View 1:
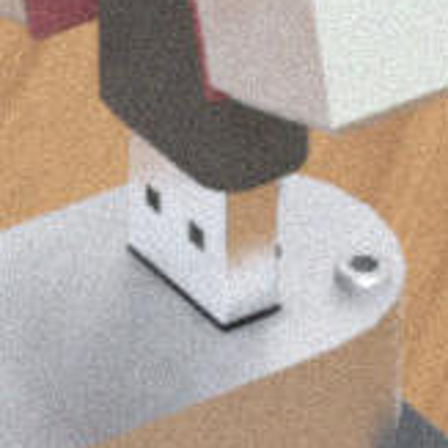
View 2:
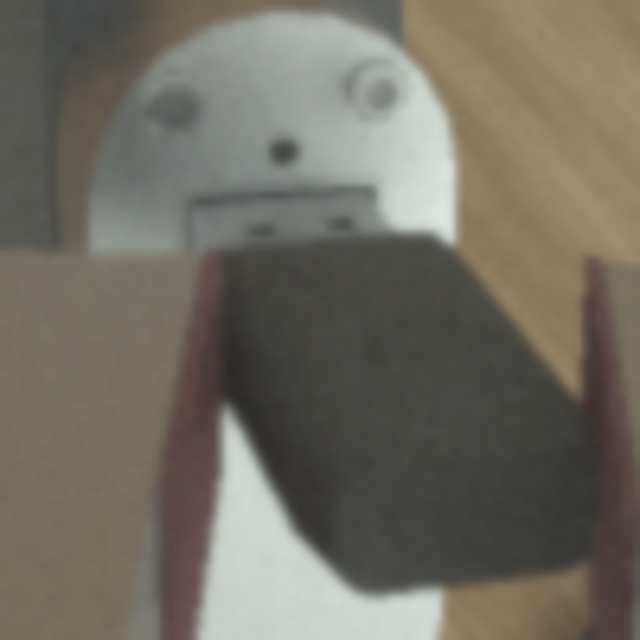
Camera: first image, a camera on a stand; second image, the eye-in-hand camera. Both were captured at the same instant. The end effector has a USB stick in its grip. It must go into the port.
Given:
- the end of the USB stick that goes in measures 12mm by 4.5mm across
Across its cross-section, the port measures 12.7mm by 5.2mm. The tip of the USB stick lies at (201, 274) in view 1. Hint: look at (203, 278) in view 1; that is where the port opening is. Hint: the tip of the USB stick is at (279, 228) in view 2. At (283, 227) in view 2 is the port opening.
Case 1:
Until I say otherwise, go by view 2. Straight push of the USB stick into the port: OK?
Yes. It's lined up and straight, so slide it straight in.
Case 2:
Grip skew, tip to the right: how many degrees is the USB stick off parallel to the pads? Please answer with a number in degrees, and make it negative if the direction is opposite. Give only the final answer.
-17
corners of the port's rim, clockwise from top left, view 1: (122, 247), (183, 223), (286, 310), (224, 335)
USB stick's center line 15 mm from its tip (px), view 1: (202, 92)
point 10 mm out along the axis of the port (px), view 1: (204, 158)
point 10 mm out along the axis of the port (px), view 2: (321, 285)
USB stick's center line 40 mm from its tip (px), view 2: (461, 503)
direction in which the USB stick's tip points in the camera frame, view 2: [-0.30, -0.38, 0.88]
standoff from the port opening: 0.2 mm
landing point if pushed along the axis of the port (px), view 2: (279, 227)
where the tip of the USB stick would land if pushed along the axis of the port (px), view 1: (201, 276)
